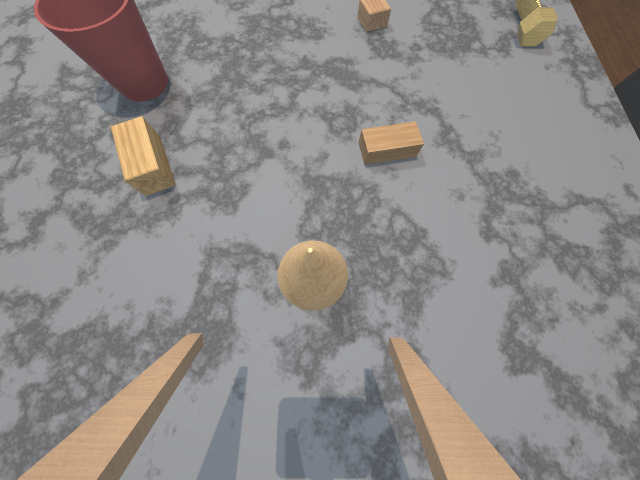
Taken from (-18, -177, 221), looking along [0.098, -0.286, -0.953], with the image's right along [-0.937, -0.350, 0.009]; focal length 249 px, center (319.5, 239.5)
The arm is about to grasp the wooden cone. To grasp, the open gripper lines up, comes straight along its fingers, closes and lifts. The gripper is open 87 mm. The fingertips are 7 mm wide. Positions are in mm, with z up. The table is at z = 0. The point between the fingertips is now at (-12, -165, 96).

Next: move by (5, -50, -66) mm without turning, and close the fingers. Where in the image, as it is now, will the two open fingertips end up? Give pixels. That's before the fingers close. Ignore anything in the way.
(265, 265) and (377, 267)

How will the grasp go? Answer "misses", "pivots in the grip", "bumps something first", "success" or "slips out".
success

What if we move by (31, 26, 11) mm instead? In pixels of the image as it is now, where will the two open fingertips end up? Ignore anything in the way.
(91, 375) and (304, 379)

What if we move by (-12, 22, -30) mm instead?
(226, 383) and (384, 386)
